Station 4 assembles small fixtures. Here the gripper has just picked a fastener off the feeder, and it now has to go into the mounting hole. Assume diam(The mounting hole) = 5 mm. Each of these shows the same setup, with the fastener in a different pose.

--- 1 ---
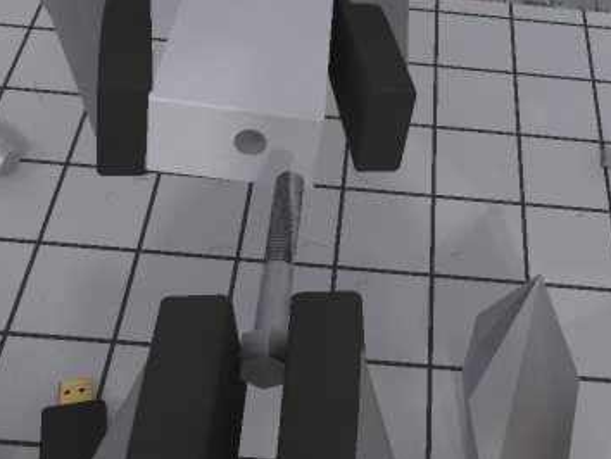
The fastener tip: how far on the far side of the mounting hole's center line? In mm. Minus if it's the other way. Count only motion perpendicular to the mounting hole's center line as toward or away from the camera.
-3.3
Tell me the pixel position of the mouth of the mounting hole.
(250, 142)
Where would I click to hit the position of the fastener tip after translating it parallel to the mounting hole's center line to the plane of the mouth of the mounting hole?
(295, 131)

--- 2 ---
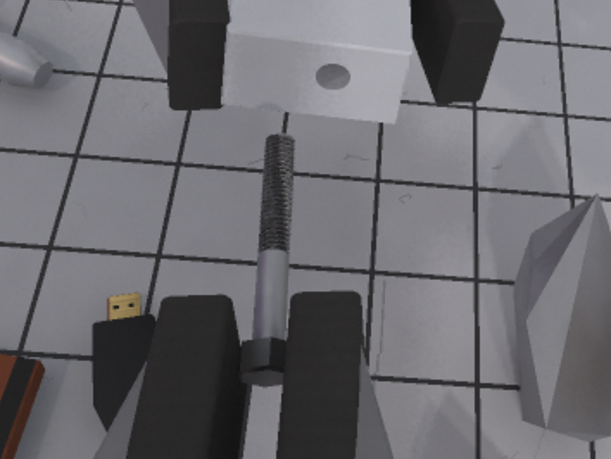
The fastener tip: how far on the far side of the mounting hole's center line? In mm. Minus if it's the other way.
1.8
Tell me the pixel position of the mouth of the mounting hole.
(333, 77)
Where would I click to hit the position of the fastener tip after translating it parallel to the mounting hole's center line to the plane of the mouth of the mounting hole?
(286, 83)

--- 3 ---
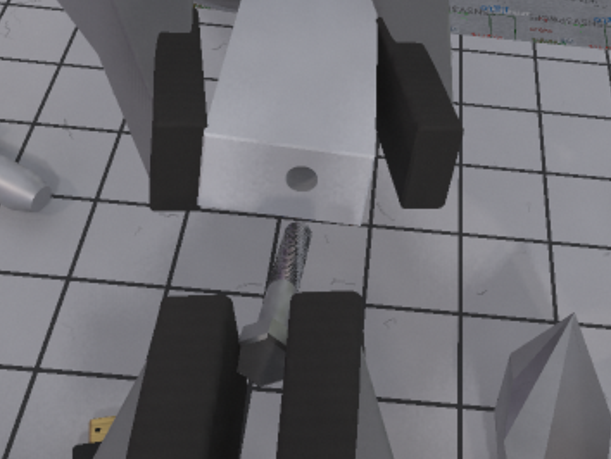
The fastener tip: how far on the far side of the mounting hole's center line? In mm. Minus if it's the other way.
1.5
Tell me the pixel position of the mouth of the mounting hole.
(301, 179)
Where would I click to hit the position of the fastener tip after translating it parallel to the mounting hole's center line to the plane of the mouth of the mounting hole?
(303, 186)

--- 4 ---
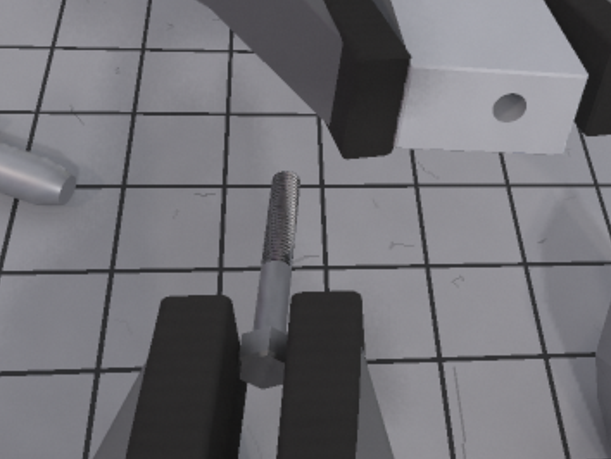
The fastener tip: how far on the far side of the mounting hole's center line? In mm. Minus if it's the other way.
1.4
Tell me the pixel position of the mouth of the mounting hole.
(509, 108)
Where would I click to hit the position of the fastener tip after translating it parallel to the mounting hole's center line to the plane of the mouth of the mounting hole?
(285, 175)

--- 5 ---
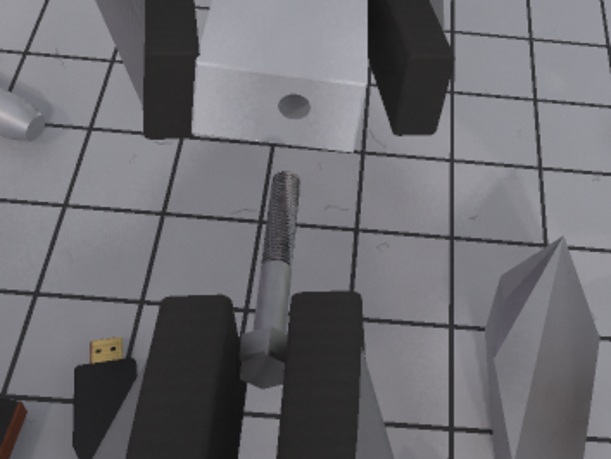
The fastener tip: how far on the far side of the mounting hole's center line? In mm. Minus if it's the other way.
0.0
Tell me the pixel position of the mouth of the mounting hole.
(294, 106)
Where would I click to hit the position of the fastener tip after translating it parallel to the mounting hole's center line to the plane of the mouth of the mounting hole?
(294, 106)

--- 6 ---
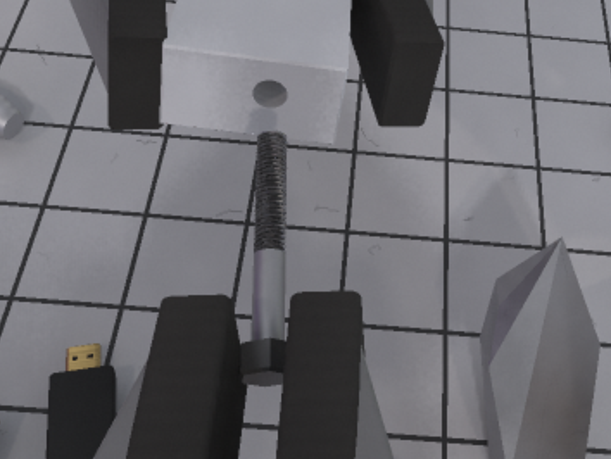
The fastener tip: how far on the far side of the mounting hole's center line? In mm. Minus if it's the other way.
-1.5
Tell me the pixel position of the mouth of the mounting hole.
(270, 94)
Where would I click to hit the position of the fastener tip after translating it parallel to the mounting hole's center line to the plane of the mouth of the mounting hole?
(278, 87)
